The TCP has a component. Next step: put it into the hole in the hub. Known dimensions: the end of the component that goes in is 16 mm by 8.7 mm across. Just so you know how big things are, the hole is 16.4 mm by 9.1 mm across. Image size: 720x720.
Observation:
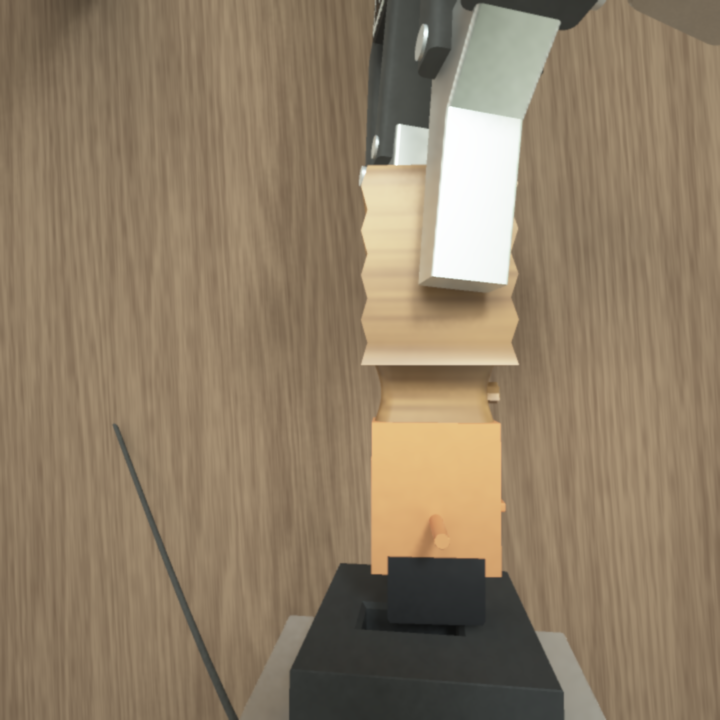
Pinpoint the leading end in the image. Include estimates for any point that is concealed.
(433, 611)

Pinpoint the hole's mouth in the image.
(410, 617)

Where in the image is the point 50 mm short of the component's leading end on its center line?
(433, 324)

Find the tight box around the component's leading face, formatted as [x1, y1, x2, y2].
[389, 599, 482, 625]

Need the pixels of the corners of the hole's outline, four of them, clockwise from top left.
(366, 603), (456, 608), (459, 633), (360, 626)

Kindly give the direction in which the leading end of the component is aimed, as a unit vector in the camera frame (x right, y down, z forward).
[0.00, 1.00, -0.02]

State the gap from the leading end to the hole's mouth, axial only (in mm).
1.2 mm

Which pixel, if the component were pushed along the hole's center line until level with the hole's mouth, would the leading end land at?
(433, 619)

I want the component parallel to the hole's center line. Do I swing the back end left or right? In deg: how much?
0.0°

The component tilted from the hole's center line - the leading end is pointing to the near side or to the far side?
Far side

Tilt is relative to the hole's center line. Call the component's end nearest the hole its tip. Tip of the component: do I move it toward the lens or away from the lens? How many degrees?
Toward the lens, 2.6°

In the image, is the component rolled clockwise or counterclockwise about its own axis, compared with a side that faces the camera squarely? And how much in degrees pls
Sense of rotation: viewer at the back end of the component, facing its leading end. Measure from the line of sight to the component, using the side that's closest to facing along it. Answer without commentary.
Counterclockwise, 5.2°

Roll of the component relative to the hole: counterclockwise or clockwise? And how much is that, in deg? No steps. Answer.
Counterclockwise, 3.8°

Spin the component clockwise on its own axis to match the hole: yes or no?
Yes

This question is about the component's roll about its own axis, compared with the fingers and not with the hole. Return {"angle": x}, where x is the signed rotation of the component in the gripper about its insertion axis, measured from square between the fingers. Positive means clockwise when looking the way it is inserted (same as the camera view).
{"angle": 13.4}

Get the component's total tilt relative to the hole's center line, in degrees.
2.6°
